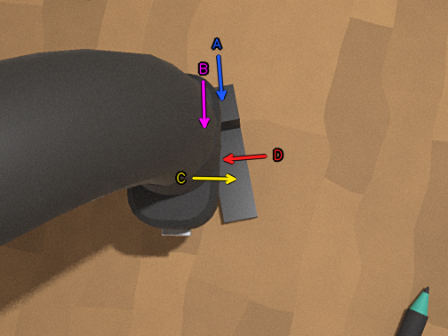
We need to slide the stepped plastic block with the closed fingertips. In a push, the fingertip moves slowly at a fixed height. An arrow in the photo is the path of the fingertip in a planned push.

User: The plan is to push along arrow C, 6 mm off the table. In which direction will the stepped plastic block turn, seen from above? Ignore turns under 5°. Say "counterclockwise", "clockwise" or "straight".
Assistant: counterclockwise

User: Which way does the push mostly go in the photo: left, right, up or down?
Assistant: right

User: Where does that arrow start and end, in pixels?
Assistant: From [193, 178] to [234, 179]
